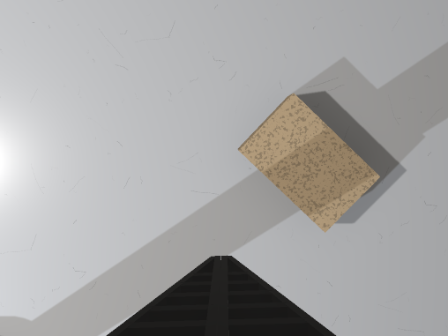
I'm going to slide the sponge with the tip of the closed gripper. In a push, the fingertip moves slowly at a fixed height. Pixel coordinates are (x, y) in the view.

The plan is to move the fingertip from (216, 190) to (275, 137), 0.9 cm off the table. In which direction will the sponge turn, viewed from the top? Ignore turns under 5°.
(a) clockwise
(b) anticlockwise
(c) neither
a
